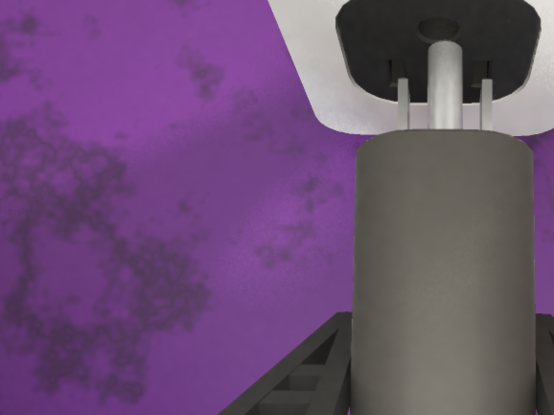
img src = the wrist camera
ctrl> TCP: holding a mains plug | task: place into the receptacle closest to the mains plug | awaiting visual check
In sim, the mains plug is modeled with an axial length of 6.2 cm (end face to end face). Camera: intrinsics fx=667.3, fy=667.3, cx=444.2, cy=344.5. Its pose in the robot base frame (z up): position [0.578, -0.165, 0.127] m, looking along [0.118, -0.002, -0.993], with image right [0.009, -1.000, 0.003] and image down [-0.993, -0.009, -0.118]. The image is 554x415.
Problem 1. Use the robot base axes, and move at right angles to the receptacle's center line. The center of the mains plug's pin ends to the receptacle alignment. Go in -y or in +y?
+y
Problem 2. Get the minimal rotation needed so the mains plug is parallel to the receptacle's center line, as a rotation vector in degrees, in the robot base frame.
[0, 0, 0]
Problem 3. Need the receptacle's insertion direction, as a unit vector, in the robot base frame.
[1.00, 0.00, 0.00]
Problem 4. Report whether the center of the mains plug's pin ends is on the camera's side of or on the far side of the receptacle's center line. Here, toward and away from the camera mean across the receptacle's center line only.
Far side
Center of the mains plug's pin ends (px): (445, 69)
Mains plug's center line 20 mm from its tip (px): (444, 200)
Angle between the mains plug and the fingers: 57 degrees
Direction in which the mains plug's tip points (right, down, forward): [0.01, -0.99, 0.12]
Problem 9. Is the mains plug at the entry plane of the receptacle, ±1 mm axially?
Yes
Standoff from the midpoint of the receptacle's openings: 0 mm
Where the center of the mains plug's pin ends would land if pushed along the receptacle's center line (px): (445, 68)
